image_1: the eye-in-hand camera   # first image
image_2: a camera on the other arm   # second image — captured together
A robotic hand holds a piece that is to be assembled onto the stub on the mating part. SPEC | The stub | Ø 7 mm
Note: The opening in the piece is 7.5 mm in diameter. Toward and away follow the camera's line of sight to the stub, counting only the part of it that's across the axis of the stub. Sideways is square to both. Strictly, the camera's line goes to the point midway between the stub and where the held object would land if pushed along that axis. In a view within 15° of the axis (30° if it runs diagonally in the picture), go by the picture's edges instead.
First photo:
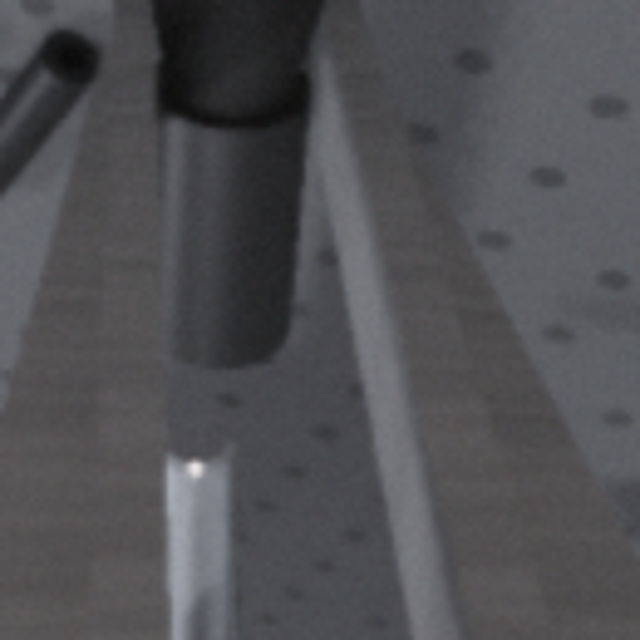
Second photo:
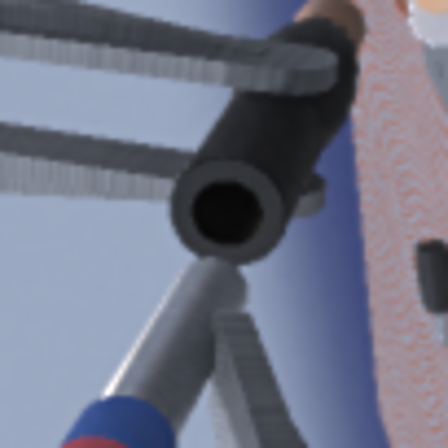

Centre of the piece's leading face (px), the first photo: [216, 320]
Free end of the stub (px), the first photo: [195, 439]
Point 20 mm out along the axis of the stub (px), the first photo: [194, 267]
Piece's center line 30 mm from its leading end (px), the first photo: [234, 18]
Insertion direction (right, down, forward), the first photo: [0.04, 0.85, 0.52]
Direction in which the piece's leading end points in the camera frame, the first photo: [0.00, 0.85, 0.52]
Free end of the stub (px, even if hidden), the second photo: [214, 289]
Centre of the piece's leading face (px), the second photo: [227, 213]
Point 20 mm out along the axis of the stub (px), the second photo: [254, 219]
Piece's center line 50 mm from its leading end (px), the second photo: [306, 72]
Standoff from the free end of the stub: 16 mm
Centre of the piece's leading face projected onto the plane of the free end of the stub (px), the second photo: [192, 269]
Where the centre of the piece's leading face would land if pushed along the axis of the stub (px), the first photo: [215, 458]
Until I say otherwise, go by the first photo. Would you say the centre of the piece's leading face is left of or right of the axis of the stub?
Right
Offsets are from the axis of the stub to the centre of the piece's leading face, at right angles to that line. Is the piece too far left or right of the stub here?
right
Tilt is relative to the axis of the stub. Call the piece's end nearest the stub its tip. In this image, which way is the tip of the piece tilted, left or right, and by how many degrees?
Left, 2 degrees
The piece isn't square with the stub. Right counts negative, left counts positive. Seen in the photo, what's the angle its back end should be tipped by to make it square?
2°
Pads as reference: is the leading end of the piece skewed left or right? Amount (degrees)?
0°
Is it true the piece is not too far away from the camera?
Yes
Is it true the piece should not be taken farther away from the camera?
No
